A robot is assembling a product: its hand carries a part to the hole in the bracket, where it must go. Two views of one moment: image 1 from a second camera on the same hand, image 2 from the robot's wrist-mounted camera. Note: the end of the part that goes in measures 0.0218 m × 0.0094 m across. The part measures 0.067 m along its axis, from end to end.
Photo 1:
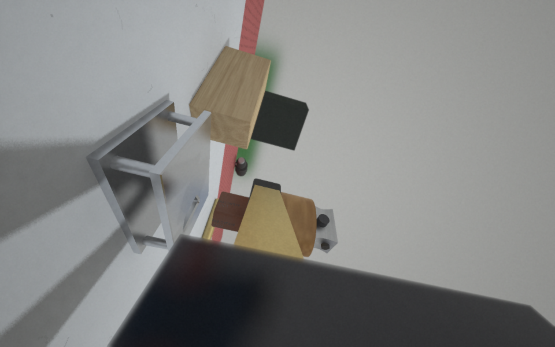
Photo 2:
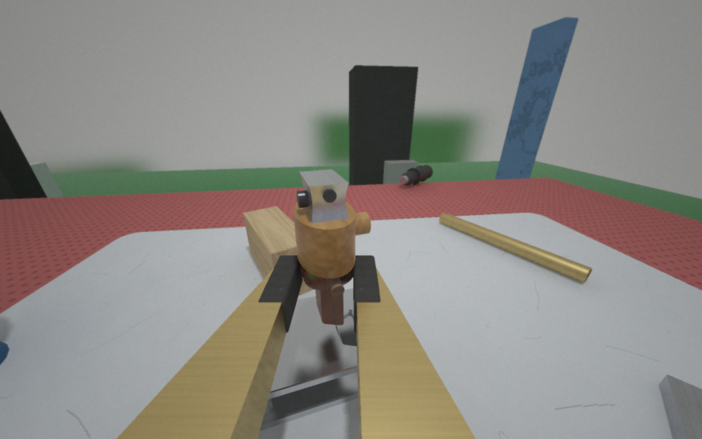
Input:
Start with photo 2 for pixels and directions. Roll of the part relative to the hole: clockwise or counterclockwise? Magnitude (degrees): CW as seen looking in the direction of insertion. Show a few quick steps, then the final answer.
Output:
Across its leading end, its midline runs from (319, 313) to (337, 308)
Matched to the hole, that would run from (319, 313) to (337, 309)
So it's rolled about 2° counterclockwise
Final answer: 2° counterclockwise
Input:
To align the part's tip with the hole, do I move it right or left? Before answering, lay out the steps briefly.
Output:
Leading end at (328, 311), hole at (348, 328)
Gap along the axis ≈ 14.3 mm
Pushed straight in, it lands at (329, 332)
Its miss has a component of 19.1 px left
Scale that way ≈ 1.94 px/mm
Offset = 19.1 / 1.94 = 9.8 mm
Final answer: right
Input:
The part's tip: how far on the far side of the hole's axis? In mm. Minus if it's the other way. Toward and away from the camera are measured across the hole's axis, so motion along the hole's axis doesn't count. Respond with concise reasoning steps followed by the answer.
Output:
Photo 2: leading end at (328, 311), hole at (348, 328)
Photo 1: leading end at (217, 205), hole at (191, 211)
Let g be the gap along the axis, d the offset away from photo 2's camera, and s the offset to the right in photo 2
s ≈ -9.9 mm
In photo 2 it looks 7.8 mm out along the axis: 0.66 g + 0.75 d + 0.04 s = 7.8
In photo 1 it looks 11.9 mm out along the axis: 0.97 g + 0.18 d + 0.17 s = 11.9
Solving: g = 14.3 mm, d = -1.7 mm
Final answer: -1.7
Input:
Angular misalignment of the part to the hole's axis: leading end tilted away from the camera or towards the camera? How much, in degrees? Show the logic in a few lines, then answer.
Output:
Leading end at (328, 311)
50 mm back along its center line: (324, 217)
If it were straight, that would be at (324, 217)
The difference has a component of 0.0 px towards the camera
At about 1.0 px/mm, that's 0.0 / 1.0 = 0.0 mm
Its back end leans asin(0.0 / 50) = 0° that way
Final answer: 0°
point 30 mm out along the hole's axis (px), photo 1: (242, 222)
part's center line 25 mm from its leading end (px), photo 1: (261, 215)
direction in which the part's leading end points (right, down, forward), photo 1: [-0.96, -0.24, -0.11]
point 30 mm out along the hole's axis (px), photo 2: (348, 282)
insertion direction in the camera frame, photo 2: [0.00, 0.91, 0.41]
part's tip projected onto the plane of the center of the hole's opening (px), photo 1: (191, 199)
